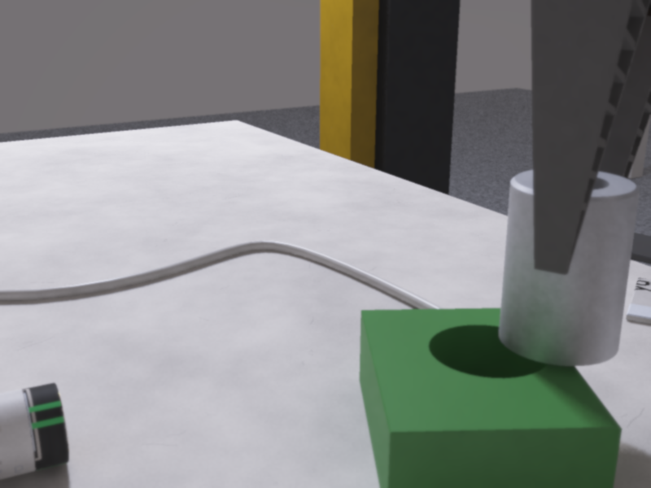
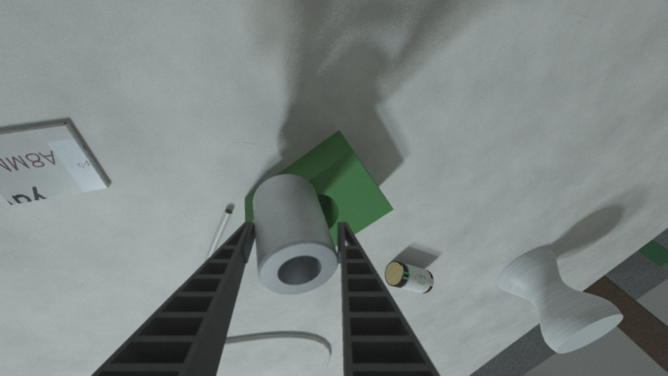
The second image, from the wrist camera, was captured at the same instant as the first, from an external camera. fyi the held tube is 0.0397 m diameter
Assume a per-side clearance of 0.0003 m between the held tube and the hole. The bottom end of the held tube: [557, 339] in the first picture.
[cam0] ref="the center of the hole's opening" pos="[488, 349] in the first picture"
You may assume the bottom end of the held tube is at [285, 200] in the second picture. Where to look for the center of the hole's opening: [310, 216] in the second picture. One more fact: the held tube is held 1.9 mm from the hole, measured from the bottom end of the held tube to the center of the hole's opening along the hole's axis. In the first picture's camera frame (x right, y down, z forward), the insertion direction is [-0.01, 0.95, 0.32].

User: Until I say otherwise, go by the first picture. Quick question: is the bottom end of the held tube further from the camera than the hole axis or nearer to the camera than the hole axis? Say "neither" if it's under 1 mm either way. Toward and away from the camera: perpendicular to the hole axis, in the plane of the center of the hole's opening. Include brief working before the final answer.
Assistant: The first picture: leading end at [557, 339], hole at [488, 349]
The second picture: leading end at [285, 200], hole at [310, 216]
Let g be the gap along the axis, d the offset away from the first picture's camera, and s the offset to the right in the first picture
s ≈ 22.4 mm
In the first picture it looks 6.0 mm out along the axis: 0.9 g + 0.44 d - 0.02 s = 6.0
In the second picture it looks -12.4 mm across the axis (right is positive): -1.0 d - 0.07 s = -12.4
Solving: g = 1.9 mm, d = 10.8 mm
Answer: further
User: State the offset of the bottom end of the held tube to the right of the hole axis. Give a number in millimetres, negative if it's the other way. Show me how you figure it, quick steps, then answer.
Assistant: Leading end at [557, 339], hole at [488, 349]
Gap along the axis ≈ 1.9 mm
Pushed straight in, it lands at [557, 344]
Its miss has a component of 67.8 px to the right
Scale that way ≈ 3.02 px/mm
Offset = 67.8 / 3.02 = 22.5 mm
Answer: 22.5
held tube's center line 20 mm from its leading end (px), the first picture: [563, 285]
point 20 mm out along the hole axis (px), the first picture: [492, 295]
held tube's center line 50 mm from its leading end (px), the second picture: [298, 261]
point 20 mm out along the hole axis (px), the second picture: [316, 237]
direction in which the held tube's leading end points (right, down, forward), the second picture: [-0.26, -0.58, 0.77]
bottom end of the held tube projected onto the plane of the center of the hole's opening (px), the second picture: [285, 198]
